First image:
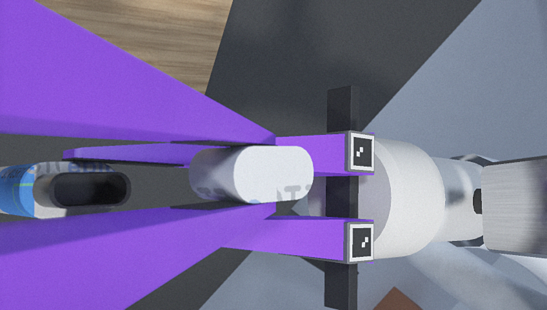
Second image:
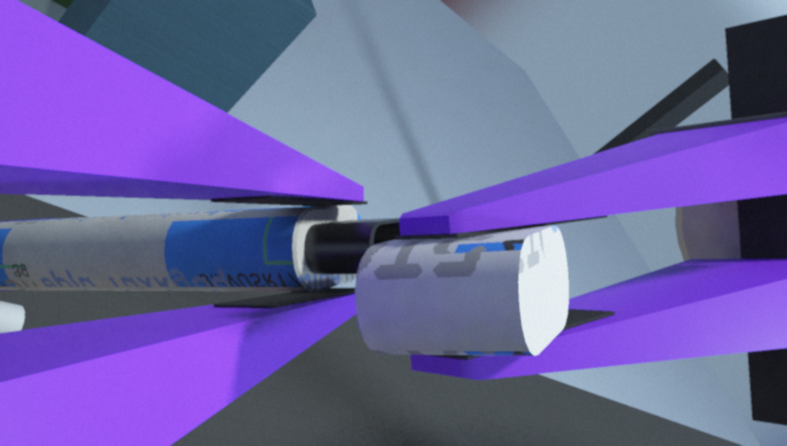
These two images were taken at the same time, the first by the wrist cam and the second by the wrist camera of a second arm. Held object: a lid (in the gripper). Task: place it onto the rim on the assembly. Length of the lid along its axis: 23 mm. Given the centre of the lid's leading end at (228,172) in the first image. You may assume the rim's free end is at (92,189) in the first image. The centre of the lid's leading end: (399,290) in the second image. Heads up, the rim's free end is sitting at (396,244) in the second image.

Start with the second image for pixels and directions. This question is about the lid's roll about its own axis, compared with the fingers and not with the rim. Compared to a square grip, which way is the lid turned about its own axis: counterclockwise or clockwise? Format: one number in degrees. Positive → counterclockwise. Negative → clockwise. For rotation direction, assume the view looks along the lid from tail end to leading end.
1.4
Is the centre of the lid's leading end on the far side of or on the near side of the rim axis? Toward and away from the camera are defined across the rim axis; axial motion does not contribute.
near side
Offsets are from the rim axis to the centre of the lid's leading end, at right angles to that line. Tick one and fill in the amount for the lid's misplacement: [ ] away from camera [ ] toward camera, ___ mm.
Toward camera, 36.6 mm
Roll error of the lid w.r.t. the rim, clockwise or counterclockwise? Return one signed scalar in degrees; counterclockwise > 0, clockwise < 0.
1.4
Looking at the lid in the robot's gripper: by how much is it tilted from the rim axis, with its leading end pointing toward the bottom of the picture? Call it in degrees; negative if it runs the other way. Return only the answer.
1.8
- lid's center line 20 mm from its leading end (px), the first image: (270,173)
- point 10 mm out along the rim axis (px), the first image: (106,189)
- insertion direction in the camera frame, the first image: [-0.65, 0.05, 0.76]
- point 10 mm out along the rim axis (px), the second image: (441,243)
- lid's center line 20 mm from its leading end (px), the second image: (528,286)
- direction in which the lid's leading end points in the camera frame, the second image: [-0.91, 0.06, 0.42]
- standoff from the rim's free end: 16.7 mm
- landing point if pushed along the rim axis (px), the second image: (304,289)
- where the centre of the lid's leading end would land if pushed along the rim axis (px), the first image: (199,173)
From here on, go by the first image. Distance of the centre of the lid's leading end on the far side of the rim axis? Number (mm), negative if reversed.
37.2
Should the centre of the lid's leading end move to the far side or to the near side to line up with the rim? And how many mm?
near side, 37.2 mm
